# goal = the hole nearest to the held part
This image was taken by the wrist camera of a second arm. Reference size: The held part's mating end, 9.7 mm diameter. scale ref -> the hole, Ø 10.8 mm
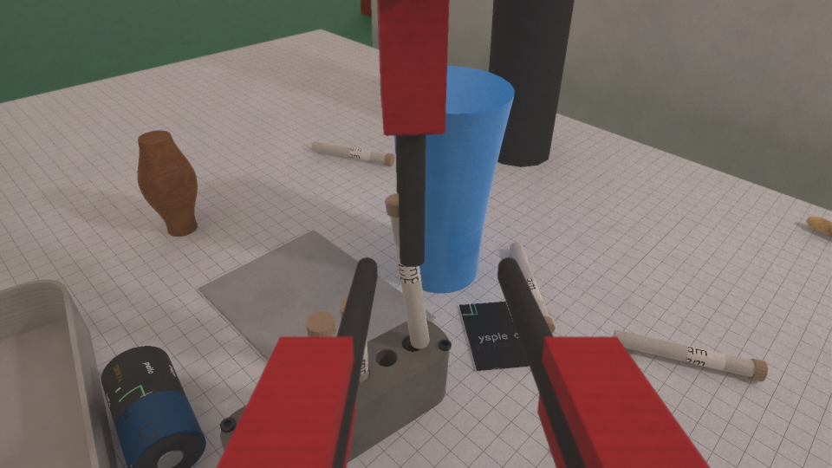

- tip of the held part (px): (420, 342)
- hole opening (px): (412, 342)
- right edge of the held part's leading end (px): (428, 342)
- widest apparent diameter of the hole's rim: 21 px
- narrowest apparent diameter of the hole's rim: 16 px
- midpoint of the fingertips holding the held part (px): (410, 253)
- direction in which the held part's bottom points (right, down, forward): [0.12, 0.86, 0.50]
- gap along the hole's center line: 1.9 mm
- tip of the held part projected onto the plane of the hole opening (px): (420, 345)
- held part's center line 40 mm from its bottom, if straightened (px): (422, 285)
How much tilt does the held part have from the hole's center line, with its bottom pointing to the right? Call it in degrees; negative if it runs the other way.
+8
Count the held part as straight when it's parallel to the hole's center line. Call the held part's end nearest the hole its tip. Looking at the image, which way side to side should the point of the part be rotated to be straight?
Left
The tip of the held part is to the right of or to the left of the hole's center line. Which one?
right
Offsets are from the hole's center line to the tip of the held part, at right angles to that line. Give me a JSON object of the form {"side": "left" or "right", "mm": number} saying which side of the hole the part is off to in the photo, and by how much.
{"side": "right", "mm": 4.0}
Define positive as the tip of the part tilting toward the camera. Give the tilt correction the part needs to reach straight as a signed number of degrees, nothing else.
-7
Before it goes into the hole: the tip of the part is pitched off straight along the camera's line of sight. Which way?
Toward the lens
